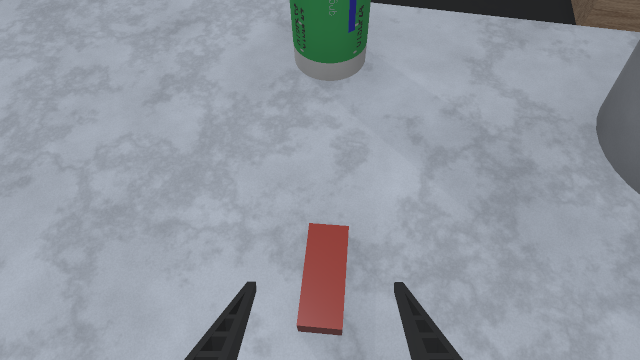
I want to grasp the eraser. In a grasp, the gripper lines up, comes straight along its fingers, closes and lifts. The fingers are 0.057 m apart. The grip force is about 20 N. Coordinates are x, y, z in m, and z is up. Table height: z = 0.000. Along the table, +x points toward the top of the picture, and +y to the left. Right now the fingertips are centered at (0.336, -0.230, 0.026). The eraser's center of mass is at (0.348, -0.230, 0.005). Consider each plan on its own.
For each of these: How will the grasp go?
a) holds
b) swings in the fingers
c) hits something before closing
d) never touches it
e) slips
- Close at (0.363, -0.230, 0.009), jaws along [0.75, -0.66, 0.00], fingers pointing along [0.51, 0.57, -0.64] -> e
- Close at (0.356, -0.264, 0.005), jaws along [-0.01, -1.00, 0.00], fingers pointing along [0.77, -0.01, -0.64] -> c
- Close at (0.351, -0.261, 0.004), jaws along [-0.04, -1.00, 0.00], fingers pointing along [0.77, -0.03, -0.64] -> c
